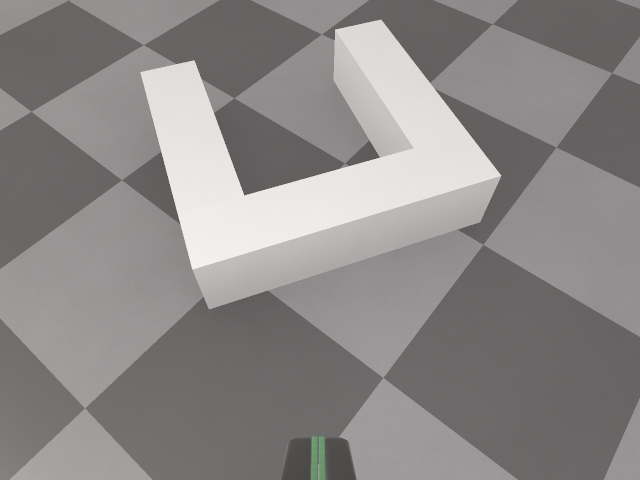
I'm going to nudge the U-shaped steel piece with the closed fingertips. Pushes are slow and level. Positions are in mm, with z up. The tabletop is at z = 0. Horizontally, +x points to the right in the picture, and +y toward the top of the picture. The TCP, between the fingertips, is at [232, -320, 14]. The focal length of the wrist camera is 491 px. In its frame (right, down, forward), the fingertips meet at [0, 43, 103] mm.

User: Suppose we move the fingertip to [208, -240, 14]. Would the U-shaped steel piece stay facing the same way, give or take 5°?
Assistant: No.

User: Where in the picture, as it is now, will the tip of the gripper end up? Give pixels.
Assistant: [237, 164]

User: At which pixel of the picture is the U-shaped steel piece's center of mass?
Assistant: [314, 161]

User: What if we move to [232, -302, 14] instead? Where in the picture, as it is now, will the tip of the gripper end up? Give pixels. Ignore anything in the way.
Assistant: [318, 361]

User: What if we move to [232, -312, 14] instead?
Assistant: [318, 407]

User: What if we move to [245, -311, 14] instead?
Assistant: [374, 401]
